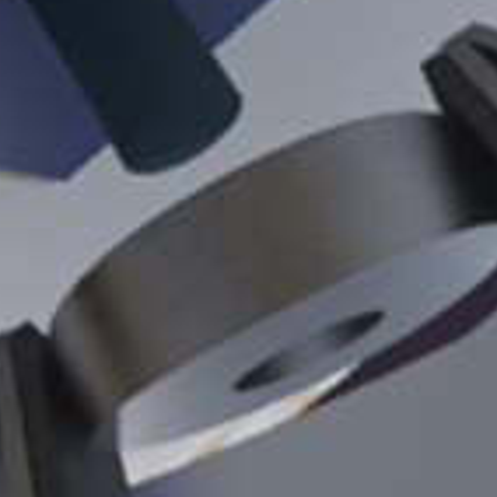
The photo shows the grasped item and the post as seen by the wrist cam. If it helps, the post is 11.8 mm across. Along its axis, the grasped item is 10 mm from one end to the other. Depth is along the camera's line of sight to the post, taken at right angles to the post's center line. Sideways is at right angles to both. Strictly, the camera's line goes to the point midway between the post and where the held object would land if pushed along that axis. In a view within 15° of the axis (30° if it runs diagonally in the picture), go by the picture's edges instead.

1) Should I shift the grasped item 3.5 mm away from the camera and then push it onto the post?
No. That move goes the wrong way. Tilt the grasped item's back end 3 degrees right, pivoting on its leading end. Move the grasped item 3.5 mm towards the camera. Then slide it straight on.
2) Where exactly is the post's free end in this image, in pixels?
x=183, y=133
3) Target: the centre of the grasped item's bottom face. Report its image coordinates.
x=259, y=247
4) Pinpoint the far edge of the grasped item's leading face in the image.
x=284, y=293
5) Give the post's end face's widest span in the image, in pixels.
138 px
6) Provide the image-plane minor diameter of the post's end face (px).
58 px
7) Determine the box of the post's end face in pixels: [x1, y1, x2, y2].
[121, 87, 243, 175]
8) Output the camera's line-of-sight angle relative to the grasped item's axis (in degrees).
74 degrees
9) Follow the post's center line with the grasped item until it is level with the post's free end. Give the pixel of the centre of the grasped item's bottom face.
x=199, y=143
